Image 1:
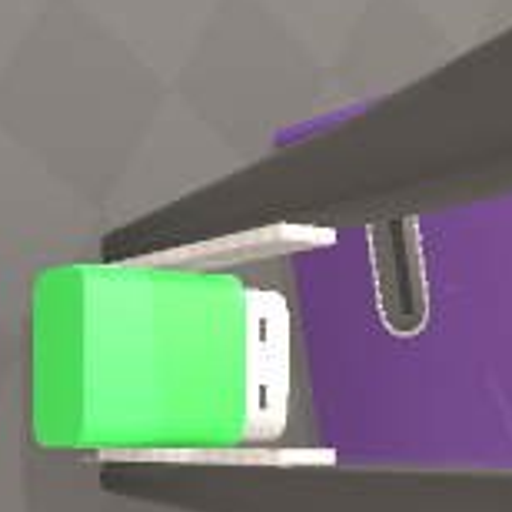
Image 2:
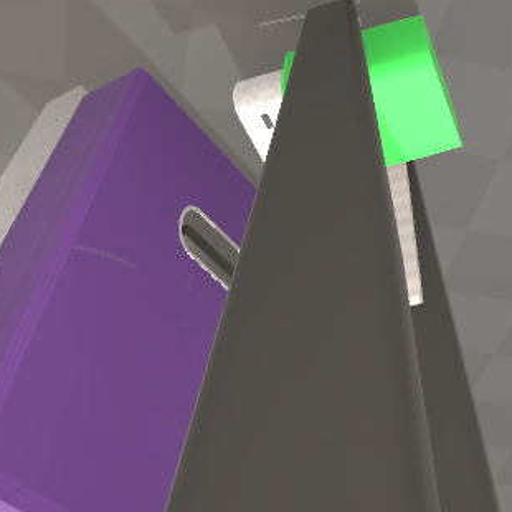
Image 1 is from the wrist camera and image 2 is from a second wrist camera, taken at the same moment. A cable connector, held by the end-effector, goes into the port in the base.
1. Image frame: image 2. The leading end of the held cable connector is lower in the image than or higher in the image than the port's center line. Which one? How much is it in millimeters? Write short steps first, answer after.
Leading end at (256, 131), port at (219, 255)
Gap along the axis ≈ 13.6 mm
Pushed straight in, it lands at (192, 161)
Its miss has a component of 96.8 px up in the image
Scale that way ≈ 6.08 px/mm
Offset = 96.8 / 6.08 = 15.9 mm
=> 15.9 mm higher
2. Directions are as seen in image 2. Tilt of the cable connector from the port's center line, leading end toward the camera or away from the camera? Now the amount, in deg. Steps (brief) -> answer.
If it were straight, the cable connector would be seen about 62° from end-on
It's seen about 70° from end-on
Its rear end leans 70 - 62 = 8° away from the camera, so its leading end points toward the camera
=> 8° toward
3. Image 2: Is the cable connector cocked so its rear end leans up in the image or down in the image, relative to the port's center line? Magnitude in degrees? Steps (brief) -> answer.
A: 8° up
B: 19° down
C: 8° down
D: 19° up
Leading end at (256, 131)
30 mm back along its center line: (429, 83)
If it were straight, that would be at (415, 57)
The difference has a component of 28.3 px down in the image
At about 6.41 px/mm, that's 28.3 / 6.41 = 4.4 mm
Its rear end leans asin(4.4 / 30) = 8° that way, so its leading end points up in the image
=> C
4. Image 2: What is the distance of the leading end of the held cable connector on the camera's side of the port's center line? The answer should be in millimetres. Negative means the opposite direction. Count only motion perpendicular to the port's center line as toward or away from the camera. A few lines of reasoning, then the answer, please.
Image 2: leading end at (256, 131), port at (219, 255)
Image 1: leading end at (270, 365), port at (395, 255)
Let g be the gap along the axis, d the offset away from image 2's camera, and s the offset downward in image 2
s ≈ -15.9 mm
In image 2 it looks 11.4 mm out along the axis: 0.83 g + 0.55 d + 0.05 s = 11.4
In image 1 it looks 11.3 mm across the axis (down is positive): -0.63 d - 0.77 s = 11.3
Solving: g = 13.7 mm, d = 1.5 mm
=> -1.5
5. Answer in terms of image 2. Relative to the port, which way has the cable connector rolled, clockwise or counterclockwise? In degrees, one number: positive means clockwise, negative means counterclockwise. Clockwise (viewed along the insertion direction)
0
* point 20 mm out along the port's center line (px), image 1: (277, 276)
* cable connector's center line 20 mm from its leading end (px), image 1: (143, 360)
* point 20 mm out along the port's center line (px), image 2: (322, 212)
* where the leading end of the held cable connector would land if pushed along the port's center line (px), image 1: (346, 348)
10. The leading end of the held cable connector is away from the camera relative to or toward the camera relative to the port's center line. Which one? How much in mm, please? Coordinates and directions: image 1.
11.8 mm away
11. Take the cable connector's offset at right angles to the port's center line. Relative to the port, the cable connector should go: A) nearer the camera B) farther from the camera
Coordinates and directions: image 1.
A
